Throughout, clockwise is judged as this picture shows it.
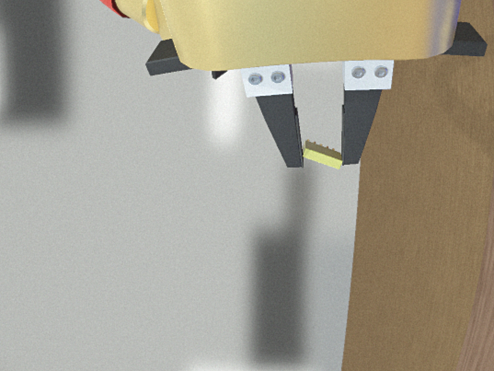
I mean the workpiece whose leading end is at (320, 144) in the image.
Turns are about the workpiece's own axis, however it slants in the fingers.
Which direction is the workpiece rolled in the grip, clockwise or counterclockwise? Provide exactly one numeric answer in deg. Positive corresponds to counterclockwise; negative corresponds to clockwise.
-24
